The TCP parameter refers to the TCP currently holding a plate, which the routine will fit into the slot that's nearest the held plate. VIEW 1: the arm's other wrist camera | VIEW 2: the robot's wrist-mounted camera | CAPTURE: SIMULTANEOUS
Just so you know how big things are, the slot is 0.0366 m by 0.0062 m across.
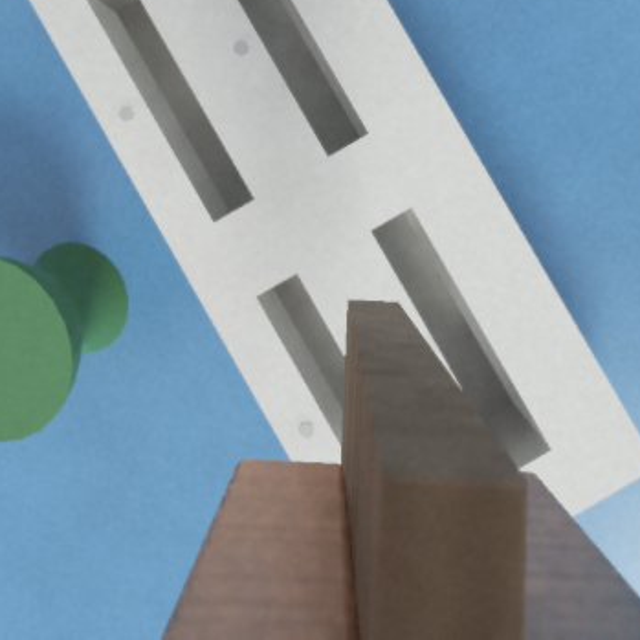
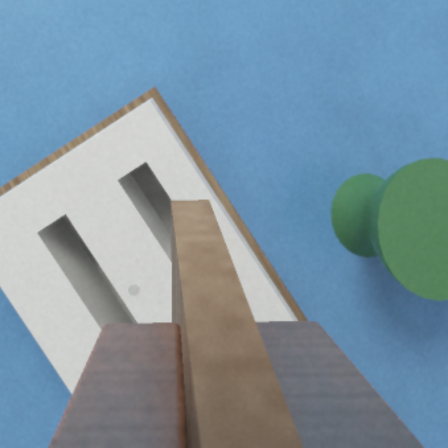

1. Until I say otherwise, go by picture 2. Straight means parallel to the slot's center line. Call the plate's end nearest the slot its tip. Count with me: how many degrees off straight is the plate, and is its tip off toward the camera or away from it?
4 degrees, toward the camera.

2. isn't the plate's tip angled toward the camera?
yes

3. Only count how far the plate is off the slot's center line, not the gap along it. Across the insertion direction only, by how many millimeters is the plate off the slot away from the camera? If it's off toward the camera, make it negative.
+1.1 mm

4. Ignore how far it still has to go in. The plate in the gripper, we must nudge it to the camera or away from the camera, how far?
To the camera, 1.1 mm.

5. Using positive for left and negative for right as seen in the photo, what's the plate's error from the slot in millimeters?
+0.9 mm

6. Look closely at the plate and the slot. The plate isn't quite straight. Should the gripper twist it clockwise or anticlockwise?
anticlockwise

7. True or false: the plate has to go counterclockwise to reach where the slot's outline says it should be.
True.
